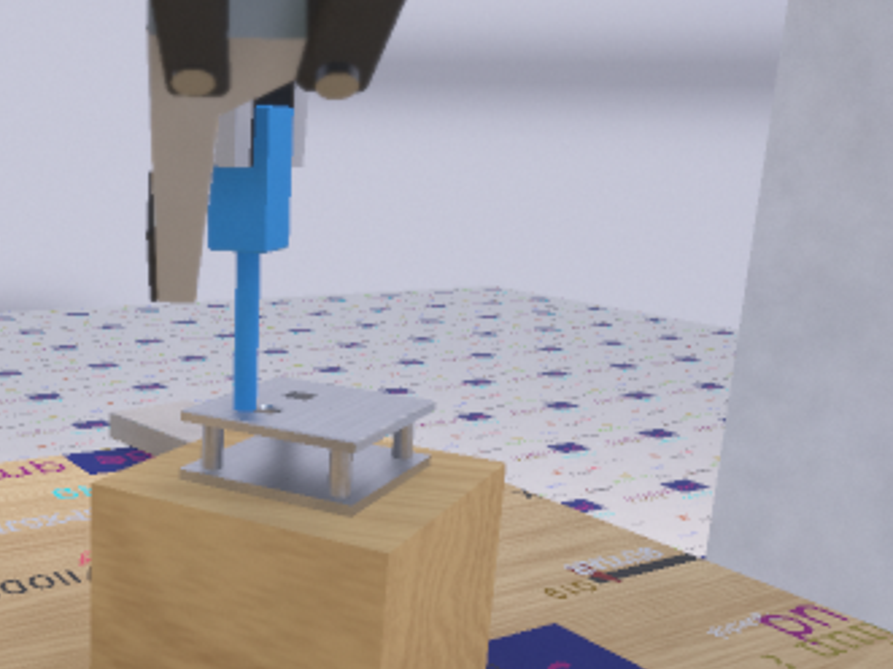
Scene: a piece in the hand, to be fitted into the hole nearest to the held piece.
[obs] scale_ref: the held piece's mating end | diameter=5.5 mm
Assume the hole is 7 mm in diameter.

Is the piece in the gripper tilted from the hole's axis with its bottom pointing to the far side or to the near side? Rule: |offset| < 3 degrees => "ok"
ok
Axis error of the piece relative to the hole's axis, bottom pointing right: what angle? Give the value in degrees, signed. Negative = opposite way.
1
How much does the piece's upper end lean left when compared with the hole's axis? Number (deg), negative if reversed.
1
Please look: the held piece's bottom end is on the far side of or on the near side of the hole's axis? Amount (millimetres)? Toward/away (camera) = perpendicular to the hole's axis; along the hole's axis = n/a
Unclear from this view: somewhere between 3.0 mm to the near side and 8.0 mm to the far side. A closer look or another angle would help.
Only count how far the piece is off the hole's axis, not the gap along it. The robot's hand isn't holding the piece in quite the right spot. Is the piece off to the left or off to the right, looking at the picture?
It's off to the left.
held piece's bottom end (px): [244, 408]
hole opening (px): [266, 409]
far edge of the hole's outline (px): [266, 405]
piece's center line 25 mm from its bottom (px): [247, 299]
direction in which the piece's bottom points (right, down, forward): [-0.01, 0.97, 0.24]
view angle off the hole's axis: 76 degrees
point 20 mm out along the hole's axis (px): [270, 322]
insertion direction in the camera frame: [-0.03, 0.97, 0.24]
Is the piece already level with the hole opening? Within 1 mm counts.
yes
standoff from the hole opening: 0.2 mm
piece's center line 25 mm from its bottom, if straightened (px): [248, 299]
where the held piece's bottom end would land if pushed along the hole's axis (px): [244, 409]
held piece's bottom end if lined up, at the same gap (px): [266, 408]
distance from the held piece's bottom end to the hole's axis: 5.1 mm
